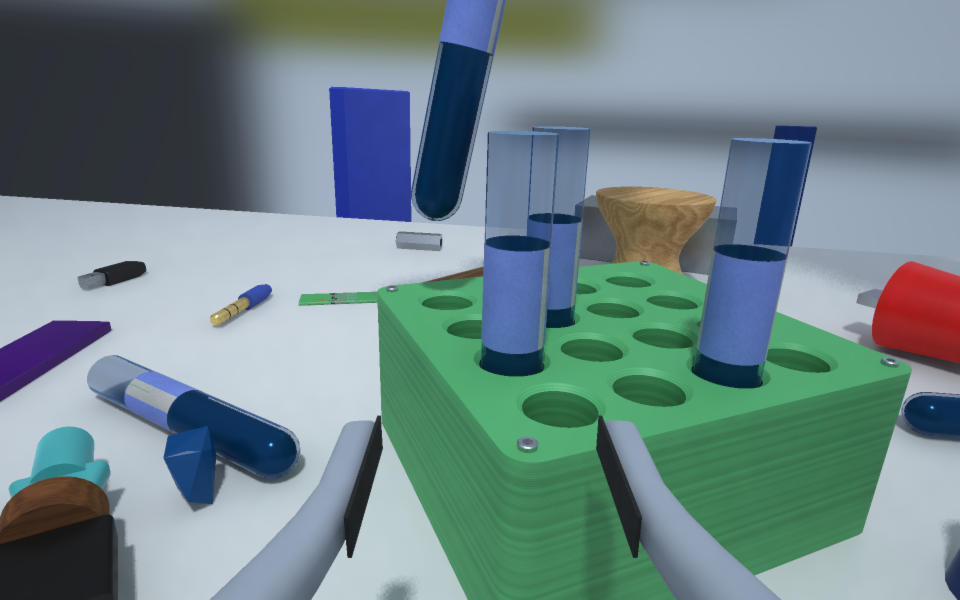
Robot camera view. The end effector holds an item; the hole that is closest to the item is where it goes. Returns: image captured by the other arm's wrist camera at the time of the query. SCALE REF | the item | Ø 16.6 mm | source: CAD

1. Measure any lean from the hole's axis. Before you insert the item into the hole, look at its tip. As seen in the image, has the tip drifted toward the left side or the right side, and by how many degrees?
The left side, 11 degrees
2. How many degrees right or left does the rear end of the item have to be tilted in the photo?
11° left.
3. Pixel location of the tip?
(431, 219)
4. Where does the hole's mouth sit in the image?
(447, 299)
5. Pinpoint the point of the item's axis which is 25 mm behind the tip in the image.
(447, 142)
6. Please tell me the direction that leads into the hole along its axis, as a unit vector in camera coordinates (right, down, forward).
[-0.03, 0.94, 0.33]
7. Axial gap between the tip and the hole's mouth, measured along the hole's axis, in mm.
27.5 mm
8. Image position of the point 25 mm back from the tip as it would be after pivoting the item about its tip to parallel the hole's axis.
(431, 140)
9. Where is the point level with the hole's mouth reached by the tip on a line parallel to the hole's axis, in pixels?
(431, 299)
